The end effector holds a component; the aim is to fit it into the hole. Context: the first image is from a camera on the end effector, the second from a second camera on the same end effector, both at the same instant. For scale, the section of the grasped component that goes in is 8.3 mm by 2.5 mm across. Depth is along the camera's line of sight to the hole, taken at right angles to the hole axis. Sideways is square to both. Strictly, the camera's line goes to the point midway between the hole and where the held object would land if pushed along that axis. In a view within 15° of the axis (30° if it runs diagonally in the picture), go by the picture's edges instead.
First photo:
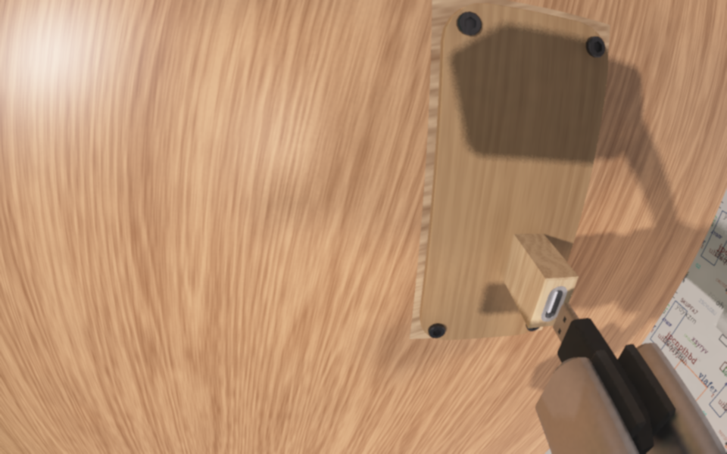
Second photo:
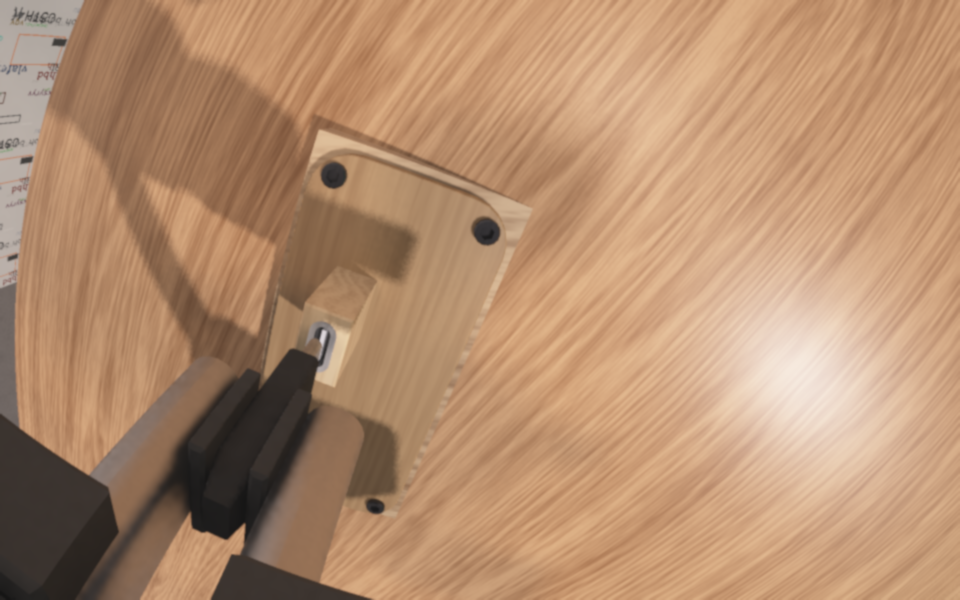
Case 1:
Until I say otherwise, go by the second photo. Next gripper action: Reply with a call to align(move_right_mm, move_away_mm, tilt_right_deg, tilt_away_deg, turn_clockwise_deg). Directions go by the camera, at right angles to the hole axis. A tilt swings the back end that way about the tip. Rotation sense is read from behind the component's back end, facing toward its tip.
align(0.1, 0.1, 0, 0, 0)
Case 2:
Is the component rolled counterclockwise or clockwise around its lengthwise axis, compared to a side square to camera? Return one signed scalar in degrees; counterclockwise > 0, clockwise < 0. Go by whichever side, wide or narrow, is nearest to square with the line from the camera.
16
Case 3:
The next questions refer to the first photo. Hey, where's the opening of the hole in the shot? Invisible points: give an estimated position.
(553, 304)
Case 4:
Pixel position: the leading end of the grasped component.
(560, 315)
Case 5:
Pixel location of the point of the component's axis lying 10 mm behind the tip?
(578, 345)
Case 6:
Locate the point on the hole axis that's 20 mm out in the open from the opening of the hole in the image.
(590, 364)
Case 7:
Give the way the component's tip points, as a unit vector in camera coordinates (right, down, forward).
[0.00, -0.46, 0.89]
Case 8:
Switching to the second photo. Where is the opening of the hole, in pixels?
(319, 347)
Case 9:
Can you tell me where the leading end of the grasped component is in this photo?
(312, 357)
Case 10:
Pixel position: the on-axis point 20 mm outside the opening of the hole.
(280, 408)
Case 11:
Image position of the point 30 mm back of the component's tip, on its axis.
(243, 469)
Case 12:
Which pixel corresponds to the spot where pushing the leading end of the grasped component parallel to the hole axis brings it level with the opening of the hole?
(319, 346)
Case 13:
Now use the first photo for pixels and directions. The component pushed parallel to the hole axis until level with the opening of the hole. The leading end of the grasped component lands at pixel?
(554, 304)
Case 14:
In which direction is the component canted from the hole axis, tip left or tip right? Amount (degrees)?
0°
